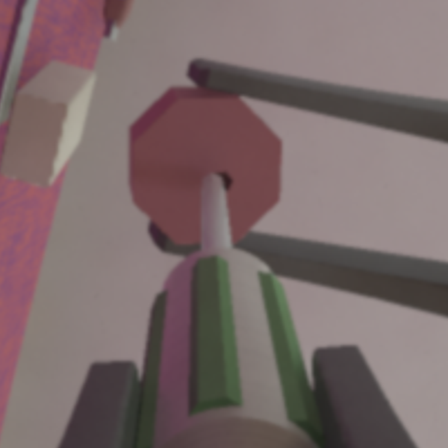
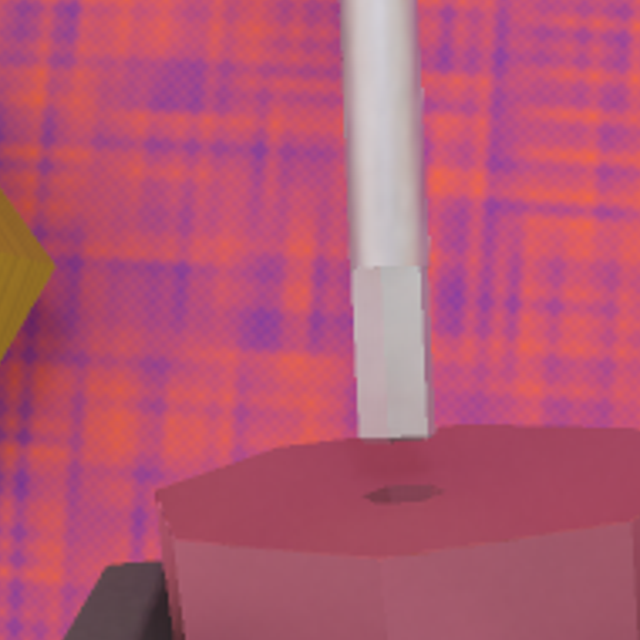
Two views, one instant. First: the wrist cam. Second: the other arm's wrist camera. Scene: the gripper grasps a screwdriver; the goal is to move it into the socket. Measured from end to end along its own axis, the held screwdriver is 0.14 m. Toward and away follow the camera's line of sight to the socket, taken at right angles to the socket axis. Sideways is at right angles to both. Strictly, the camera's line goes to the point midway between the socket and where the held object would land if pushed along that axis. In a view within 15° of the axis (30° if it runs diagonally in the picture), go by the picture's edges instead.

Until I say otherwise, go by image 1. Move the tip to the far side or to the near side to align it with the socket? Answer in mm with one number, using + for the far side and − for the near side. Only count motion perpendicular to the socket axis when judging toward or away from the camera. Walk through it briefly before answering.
Image 1: tip at (212, 183), socket at (221, 182)
Image 2: tip at (397, 440), socket at (404, 493)
Let g be the gap along the axis, d the offset away from image 1's camera, and s the offset to the right in image 1
s ≈ -1.8 mm
In image 1 it looks -0.7 mm out along the axis: 0.29 g + 0.96 d + 0.01 s = -0.7
In image 2 it looks 3.1 mm out along the axis: 0.97 g - 0.15 d - 0.17 s = 3.1
Solving: g = 2.6 mm, d = -1.5 mm
Answer: 1.5

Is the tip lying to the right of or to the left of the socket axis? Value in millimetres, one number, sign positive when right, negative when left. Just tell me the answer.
-1.8

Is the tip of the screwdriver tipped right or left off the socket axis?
Right

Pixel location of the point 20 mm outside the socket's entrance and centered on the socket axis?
(236, 208)

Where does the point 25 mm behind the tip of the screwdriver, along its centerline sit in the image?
(214, 209)

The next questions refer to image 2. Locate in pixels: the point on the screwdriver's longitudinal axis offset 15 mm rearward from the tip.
(386, 183)

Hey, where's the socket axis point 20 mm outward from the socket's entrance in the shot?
(374, 141)

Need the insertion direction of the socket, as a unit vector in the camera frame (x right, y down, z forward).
[0.08, 0.99, 0.10]

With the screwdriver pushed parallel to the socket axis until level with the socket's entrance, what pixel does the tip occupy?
(401, 484)

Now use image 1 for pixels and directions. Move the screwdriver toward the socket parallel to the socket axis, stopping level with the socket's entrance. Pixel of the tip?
(210, 180)

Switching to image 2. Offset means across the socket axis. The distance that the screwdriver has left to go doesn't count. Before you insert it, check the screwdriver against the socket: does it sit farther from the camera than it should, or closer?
Farther

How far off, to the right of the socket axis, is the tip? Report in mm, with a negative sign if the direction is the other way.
-0.1

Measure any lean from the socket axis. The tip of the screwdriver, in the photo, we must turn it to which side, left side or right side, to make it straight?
right

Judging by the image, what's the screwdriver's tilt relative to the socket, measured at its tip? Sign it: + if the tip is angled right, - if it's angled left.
-2°
